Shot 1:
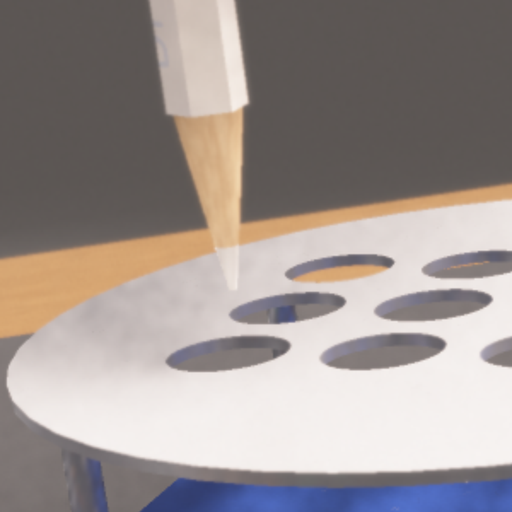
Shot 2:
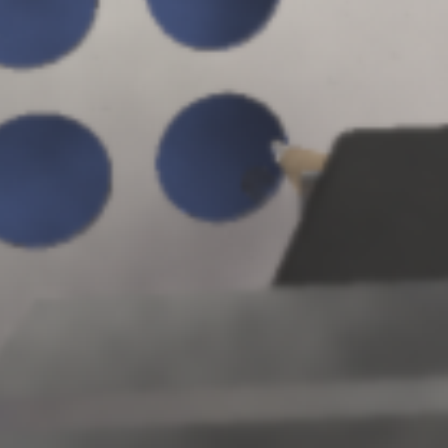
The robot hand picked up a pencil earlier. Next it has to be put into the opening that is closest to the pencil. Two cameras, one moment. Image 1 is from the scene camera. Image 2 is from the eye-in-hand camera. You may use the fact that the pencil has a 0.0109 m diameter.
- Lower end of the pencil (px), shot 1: [233, 289]
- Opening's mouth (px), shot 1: [228, 353]
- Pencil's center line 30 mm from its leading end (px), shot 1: [202, 71]
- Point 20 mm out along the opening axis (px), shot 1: [208, 214]
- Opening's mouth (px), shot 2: [224, 158]
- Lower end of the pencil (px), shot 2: [276, 147]
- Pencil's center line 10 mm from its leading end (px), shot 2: [304, 167]
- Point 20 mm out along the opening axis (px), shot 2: [271, 203]
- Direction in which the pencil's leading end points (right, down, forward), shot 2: [-0.47, -0.26, 0.85]
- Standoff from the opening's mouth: 10.3 mm
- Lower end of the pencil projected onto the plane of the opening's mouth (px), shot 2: [251, 127]
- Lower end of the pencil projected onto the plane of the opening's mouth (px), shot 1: [243, 361]
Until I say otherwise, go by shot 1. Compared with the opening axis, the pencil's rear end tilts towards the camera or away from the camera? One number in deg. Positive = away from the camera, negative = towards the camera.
-1
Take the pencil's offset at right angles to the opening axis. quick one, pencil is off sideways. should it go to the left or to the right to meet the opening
to the left
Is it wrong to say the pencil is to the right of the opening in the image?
No
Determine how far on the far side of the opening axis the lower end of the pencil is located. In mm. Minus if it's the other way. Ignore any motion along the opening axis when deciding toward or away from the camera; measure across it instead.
-5.1
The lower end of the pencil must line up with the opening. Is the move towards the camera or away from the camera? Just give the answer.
Away
